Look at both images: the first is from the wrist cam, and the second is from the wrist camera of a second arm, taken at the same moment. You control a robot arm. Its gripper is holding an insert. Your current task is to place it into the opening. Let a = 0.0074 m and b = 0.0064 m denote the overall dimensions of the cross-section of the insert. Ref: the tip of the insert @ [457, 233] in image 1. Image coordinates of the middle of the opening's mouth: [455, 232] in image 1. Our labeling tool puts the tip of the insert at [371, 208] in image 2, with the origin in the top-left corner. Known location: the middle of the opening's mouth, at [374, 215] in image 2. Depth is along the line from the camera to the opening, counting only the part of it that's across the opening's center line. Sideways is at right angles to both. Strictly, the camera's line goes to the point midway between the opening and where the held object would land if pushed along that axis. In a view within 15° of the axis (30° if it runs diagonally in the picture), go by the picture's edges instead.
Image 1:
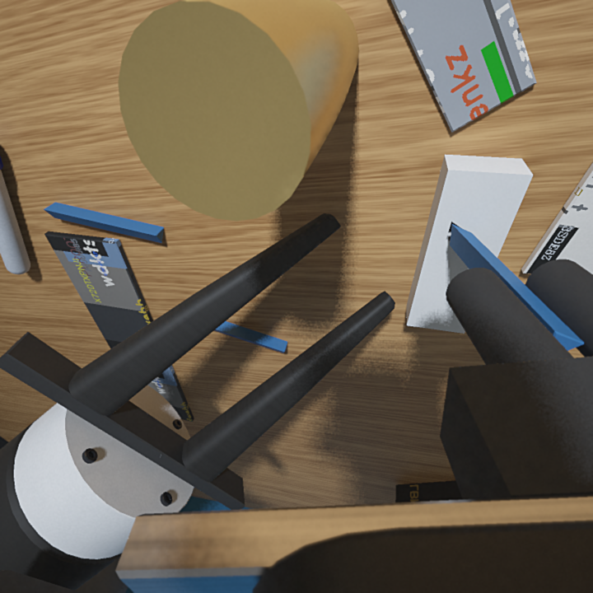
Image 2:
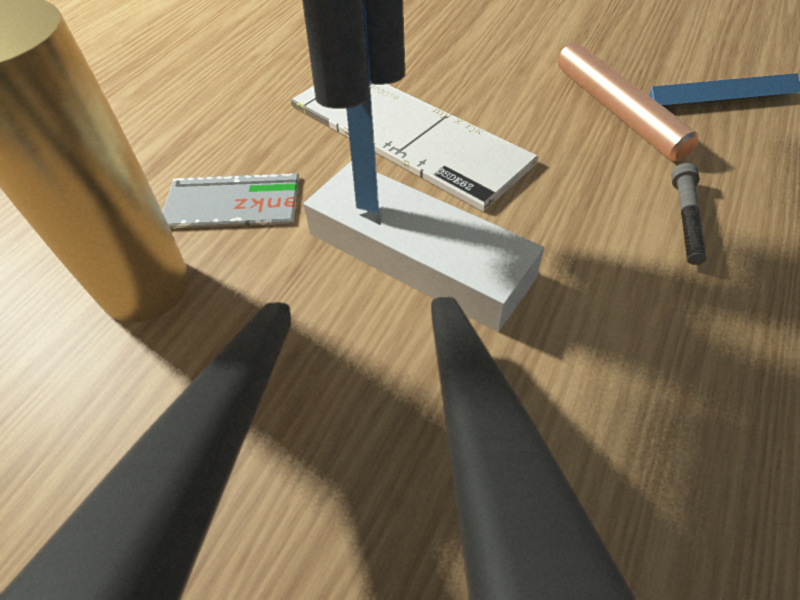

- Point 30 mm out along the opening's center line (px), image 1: [467, 291]
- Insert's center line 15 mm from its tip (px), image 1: [476, 254]
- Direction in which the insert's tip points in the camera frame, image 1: [0.02, -0.54, 0.84]
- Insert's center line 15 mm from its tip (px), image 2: [367, 157]
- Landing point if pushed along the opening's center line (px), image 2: [371, 214]
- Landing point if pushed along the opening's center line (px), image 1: [456, 230]
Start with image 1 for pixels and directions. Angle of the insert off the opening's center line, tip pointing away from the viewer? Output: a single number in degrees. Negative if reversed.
3
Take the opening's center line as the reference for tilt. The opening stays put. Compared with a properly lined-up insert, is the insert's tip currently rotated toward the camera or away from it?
The tip is rotated 3° away from the camera.
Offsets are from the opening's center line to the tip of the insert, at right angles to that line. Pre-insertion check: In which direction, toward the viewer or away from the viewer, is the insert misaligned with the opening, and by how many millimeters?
Toward the viewer, 0.8 mm
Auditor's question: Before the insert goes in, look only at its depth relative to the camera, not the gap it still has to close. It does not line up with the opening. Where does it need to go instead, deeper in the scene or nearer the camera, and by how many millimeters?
Deeper in the scene, 0.8 mm
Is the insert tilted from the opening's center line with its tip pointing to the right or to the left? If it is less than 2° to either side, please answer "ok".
Left
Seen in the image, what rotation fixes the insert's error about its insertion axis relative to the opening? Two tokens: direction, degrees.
clockwise 7
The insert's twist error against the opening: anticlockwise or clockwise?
The twist error is anticlockwise.
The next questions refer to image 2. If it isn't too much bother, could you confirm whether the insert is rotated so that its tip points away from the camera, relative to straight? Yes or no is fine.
No
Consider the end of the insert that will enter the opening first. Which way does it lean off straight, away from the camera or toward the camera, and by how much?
Toward the camera, 15°
